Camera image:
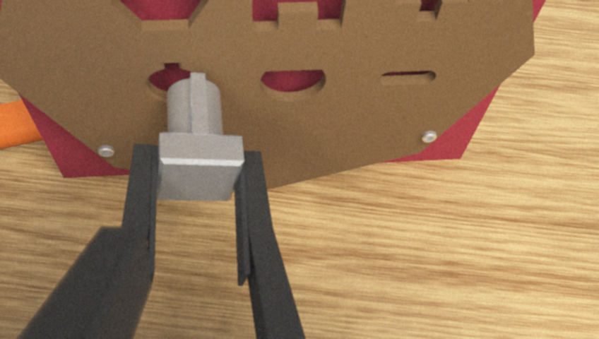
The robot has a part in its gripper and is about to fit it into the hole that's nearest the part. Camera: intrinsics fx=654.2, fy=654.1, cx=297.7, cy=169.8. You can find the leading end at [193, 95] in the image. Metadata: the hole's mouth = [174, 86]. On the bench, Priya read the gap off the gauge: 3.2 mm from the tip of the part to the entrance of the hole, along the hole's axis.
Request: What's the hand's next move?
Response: Turn the part 11.4 degrees counterclockwise, as seen from its back end. Shift the part 5.3 mm left. Then guide it straight in.

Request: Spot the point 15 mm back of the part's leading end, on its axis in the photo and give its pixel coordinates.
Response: [195, 138]

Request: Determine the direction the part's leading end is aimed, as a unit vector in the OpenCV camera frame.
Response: [-0.12, -0.86, 0.50]

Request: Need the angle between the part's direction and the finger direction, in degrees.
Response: 2.5

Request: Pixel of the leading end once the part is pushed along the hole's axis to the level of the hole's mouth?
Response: [193, 85]

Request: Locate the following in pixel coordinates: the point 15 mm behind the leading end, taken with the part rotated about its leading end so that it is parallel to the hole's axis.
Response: [194, 139]
